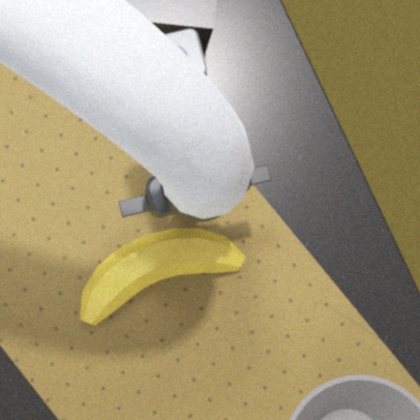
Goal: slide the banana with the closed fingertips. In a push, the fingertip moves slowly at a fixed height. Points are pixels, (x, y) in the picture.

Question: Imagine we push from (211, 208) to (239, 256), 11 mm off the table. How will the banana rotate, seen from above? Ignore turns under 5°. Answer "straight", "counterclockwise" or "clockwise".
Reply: clockwise
